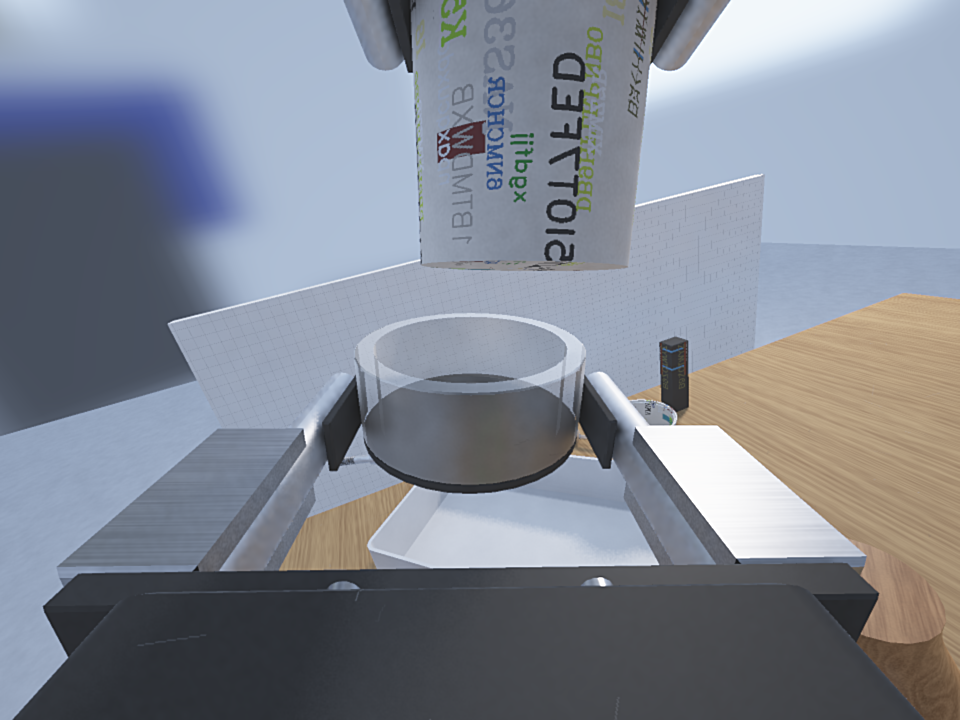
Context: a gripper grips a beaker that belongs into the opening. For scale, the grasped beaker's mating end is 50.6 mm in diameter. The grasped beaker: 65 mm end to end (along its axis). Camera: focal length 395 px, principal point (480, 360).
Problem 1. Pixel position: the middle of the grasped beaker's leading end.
(521, 267)
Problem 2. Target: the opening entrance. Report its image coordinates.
(470, 342)
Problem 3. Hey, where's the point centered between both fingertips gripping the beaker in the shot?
(526, 42)
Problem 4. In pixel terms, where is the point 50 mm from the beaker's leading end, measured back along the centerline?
(529, 43)
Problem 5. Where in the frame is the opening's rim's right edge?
(565, 344)
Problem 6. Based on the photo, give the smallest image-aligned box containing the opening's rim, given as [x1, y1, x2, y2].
[373, 316, 566, 382]
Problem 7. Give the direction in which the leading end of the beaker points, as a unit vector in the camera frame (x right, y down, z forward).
[-0.01, 0.98, 0.18]
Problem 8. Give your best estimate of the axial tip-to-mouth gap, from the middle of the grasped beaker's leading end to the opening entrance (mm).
27.8 mm
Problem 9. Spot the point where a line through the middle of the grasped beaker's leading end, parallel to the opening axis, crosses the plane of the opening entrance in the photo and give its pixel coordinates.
(517, 368)
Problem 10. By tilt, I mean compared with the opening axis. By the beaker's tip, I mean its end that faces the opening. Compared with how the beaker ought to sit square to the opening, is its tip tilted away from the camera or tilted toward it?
Toward it
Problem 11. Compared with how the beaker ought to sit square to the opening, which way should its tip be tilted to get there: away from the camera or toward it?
Away from the camera
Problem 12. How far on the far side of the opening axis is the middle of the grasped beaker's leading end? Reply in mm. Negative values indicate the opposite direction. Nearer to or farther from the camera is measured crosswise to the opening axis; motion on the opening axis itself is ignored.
-20.7
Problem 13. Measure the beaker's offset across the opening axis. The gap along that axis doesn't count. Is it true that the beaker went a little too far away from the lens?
No
